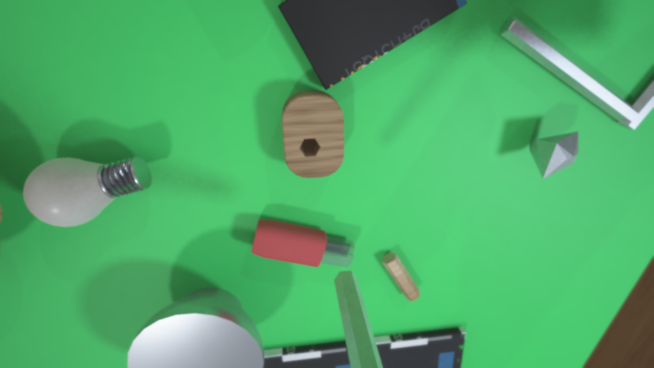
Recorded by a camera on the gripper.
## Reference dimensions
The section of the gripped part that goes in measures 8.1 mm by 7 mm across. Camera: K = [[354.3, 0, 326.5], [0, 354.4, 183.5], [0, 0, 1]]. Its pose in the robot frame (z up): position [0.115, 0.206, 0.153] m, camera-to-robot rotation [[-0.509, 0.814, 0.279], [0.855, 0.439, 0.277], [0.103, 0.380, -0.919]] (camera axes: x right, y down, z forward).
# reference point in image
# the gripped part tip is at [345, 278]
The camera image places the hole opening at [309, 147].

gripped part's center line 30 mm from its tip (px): [361, 346]
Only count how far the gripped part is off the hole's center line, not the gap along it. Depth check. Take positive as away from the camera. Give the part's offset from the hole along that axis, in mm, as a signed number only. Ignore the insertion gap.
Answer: +38
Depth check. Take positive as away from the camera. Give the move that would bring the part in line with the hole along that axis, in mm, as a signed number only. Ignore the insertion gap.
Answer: -38
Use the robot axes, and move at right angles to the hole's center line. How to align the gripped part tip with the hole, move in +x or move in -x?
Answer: -x
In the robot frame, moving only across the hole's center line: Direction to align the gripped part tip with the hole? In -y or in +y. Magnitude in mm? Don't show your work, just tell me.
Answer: -y, 27 mm
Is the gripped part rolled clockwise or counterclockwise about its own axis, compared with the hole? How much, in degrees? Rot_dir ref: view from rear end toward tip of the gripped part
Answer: 0 degrees
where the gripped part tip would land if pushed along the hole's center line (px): [332, 225]
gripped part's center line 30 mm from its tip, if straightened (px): [361, 346]
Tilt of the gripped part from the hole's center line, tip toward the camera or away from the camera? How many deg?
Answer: 0 degrees
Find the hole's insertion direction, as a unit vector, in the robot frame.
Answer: [0.00, 0.00, -1.00]
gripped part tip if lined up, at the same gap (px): [317, 183]
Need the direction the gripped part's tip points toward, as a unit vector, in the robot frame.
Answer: [0.00, 0.00, -1.00]
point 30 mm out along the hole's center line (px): [315, 173]
